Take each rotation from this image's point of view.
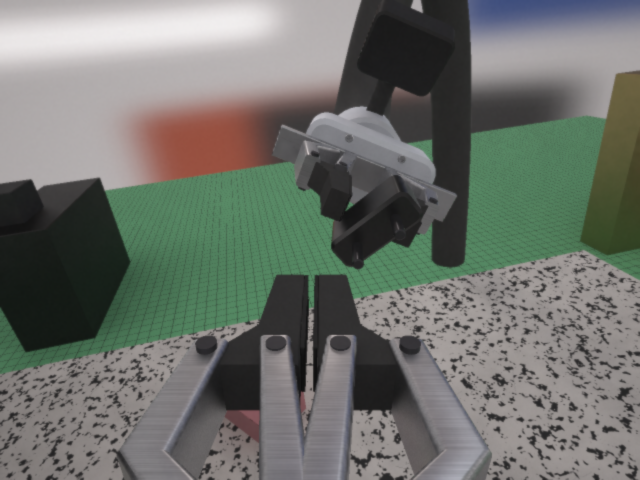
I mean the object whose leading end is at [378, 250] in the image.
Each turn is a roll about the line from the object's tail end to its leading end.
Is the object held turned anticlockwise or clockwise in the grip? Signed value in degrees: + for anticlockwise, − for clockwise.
-28
